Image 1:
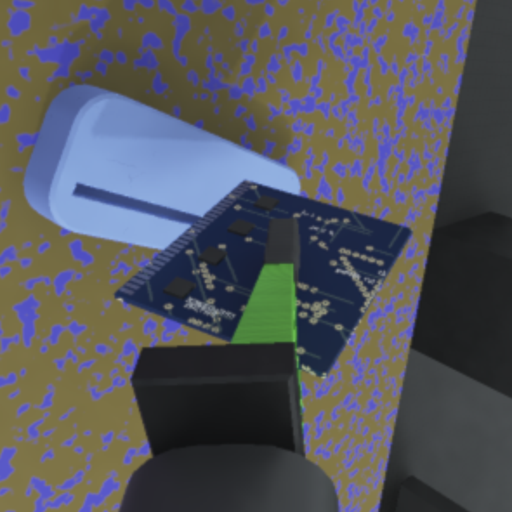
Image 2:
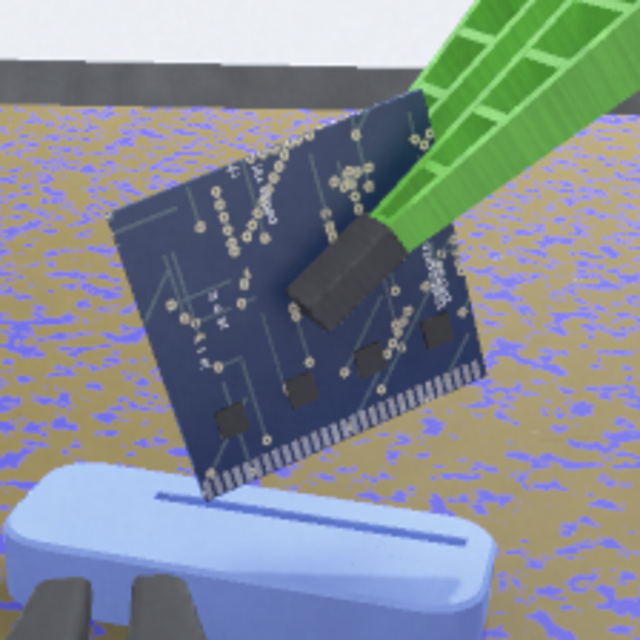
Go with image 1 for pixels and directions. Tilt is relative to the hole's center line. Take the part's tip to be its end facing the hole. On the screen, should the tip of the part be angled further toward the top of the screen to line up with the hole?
Yes
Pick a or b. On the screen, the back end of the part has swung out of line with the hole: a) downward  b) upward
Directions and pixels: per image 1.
b
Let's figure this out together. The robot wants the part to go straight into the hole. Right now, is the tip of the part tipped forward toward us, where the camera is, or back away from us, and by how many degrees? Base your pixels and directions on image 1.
Forward toward us, 17.6 degrees.
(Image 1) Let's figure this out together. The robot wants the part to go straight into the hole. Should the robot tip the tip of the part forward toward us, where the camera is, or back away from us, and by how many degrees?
Back away from us, 17.6 degrees.
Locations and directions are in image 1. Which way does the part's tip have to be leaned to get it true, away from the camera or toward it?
Away
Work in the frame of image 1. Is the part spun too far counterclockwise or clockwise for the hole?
Counterclockwise
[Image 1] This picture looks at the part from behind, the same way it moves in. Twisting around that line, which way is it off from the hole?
Counterclockwise.
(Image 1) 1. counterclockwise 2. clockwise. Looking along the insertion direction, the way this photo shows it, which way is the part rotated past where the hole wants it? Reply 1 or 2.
1
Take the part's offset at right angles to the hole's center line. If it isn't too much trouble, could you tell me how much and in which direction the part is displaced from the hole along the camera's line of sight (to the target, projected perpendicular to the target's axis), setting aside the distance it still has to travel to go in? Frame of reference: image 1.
6.1 mm toward the camera
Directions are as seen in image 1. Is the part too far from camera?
No
